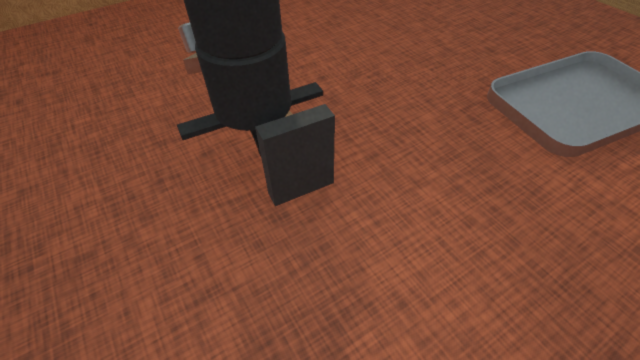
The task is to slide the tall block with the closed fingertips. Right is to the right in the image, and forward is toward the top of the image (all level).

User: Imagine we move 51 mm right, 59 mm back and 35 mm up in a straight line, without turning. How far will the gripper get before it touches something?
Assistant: About 1 mm
